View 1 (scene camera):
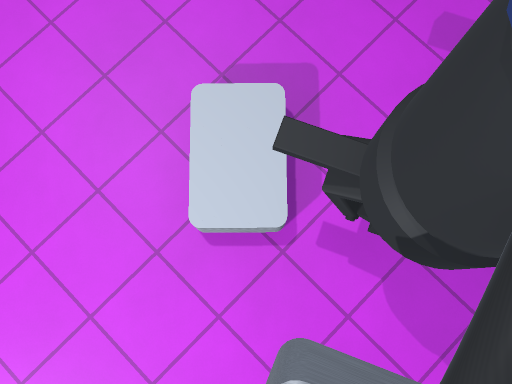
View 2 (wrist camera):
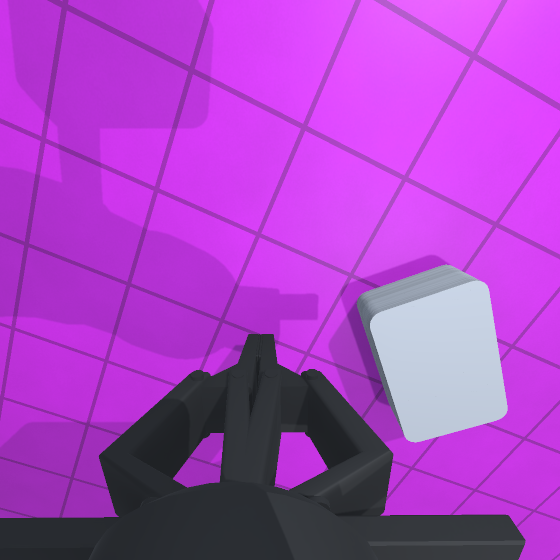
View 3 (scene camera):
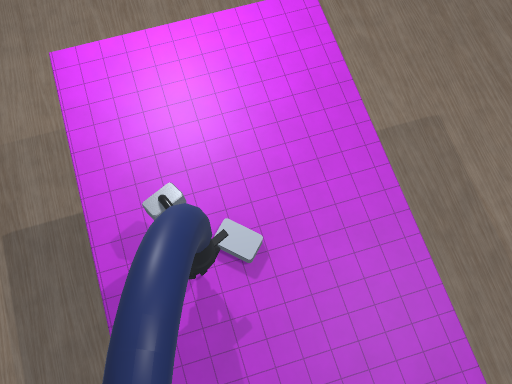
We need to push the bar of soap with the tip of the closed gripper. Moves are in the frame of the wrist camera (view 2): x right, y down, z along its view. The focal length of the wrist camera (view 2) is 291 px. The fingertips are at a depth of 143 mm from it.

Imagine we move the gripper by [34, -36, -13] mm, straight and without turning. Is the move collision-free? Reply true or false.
true
